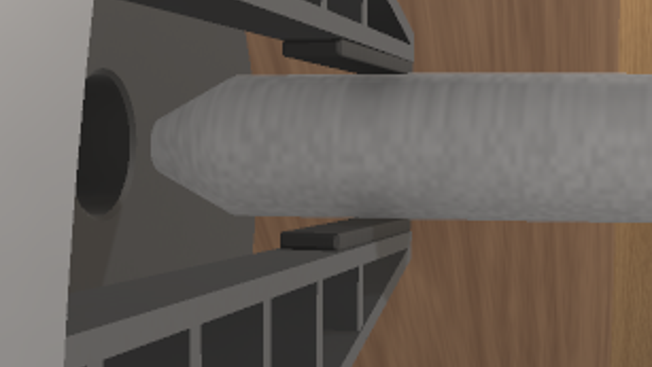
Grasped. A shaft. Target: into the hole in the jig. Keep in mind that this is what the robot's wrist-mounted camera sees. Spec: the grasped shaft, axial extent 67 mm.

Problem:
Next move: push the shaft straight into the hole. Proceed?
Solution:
Yes. It's lined up and straight, so slide it straight in.
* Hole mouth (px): [103, 144]
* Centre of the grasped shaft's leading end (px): [161, 145]
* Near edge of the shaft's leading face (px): [150, 145]
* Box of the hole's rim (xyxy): [70, 73, 134, 216]
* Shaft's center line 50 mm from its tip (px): [537, 147]
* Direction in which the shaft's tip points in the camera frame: [-0.99, -0.01, 0.16]
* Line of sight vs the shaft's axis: 66°
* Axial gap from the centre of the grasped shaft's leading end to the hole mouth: 8.5 mm
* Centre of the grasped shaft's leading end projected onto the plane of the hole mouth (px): [105, 144]
